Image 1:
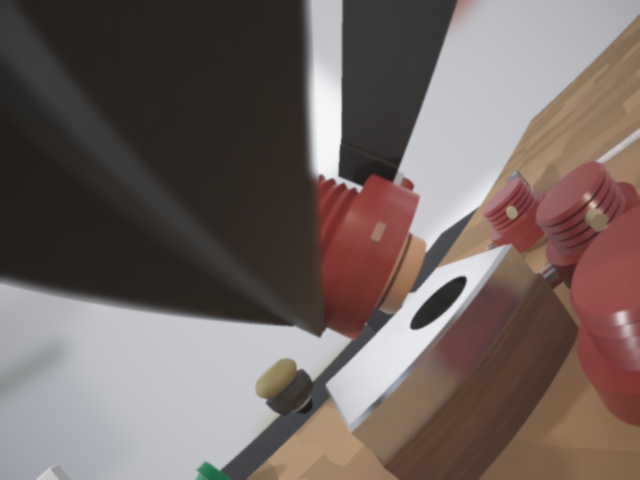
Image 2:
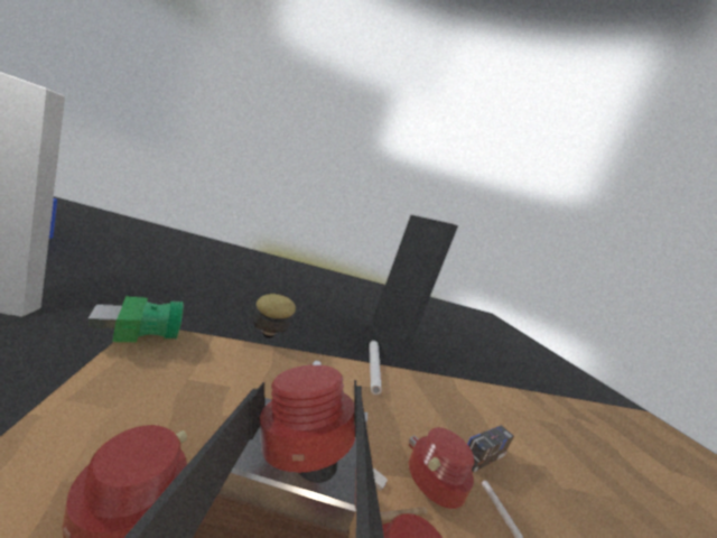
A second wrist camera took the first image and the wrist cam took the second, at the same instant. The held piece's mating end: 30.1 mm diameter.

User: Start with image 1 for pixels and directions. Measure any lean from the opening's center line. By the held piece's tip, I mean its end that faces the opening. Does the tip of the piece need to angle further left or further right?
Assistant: Further left

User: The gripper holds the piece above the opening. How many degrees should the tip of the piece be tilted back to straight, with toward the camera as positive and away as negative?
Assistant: -2°

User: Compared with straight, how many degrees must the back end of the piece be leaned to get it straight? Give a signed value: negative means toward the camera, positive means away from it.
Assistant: -2°

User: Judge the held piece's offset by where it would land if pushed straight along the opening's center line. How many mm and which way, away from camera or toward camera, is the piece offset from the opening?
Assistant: 15.3 mm toward the camera.
